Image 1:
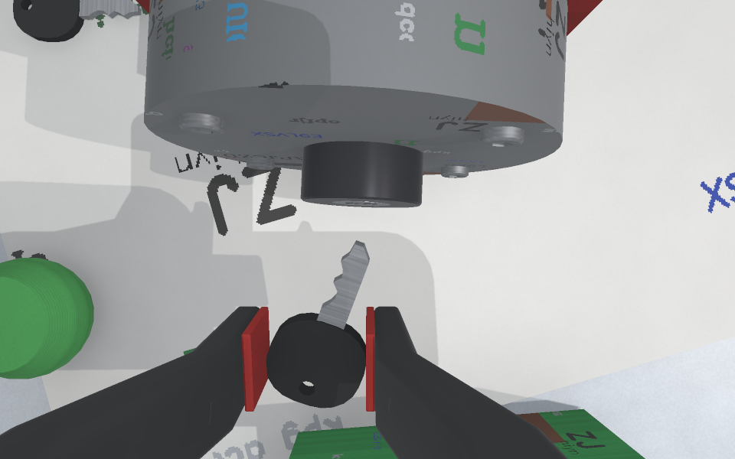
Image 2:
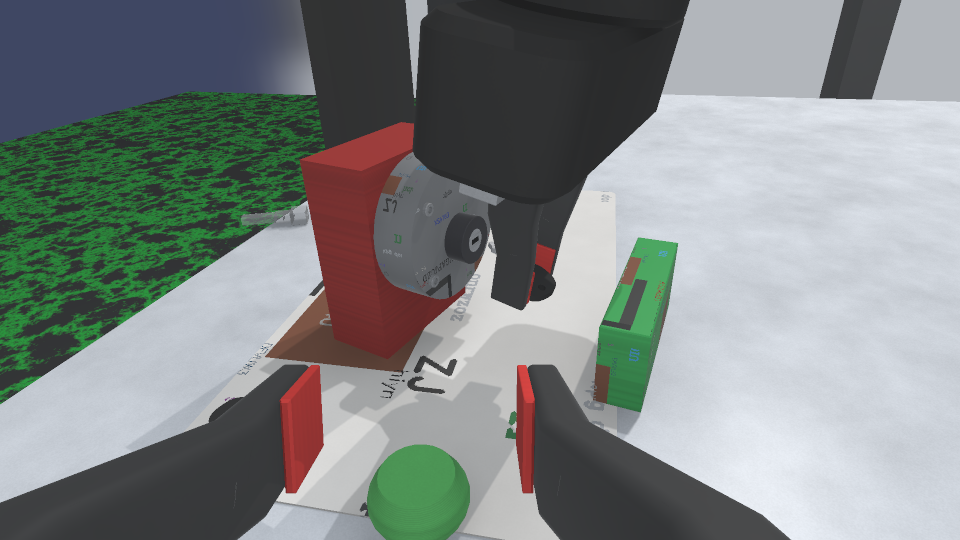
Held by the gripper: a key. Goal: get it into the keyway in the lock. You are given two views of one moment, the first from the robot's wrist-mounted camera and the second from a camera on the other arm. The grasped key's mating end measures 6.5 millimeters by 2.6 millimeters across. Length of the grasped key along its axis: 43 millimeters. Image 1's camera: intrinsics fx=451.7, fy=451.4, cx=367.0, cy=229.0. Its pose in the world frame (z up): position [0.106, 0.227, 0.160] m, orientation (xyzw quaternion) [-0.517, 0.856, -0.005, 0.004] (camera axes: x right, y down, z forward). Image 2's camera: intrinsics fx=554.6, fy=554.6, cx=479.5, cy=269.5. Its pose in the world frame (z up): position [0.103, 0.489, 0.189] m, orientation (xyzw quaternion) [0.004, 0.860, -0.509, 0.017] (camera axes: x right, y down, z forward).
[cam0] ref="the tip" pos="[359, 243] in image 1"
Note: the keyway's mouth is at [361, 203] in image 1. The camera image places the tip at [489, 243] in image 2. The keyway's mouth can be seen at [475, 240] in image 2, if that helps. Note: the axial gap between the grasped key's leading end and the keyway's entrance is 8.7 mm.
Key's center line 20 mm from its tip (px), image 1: [331, 320]
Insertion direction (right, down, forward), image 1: [0.04, -1.00, 0.01]
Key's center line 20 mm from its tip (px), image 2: [515, 266]
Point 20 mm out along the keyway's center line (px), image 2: [508, 248]
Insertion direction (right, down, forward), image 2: [-0.86, -0.22, 0.46]
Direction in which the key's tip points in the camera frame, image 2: [-0.63, -0.61, 0.48]
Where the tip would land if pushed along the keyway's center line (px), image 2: [475, 240]
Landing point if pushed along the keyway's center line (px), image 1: [361, 203]
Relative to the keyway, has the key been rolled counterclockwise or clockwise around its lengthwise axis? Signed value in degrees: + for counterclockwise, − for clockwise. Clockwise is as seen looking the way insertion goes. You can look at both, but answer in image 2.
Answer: 0
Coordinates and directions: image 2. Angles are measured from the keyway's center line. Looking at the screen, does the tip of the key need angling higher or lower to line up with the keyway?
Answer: Lower
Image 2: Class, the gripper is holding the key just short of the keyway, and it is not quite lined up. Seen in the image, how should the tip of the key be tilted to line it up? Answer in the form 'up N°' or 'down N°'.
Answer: down 25°
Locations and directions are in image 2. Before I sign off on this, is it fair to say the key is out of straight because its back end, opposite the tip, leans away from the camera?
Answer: No
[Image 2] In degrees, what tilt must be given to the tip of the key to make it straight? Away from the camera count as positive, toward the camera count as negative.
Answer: -6°
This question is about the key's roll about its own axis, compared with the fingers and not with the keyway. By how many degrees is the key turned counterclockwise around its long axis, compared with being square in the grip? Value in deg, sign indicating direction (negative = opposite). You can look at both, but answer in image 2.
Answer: 4
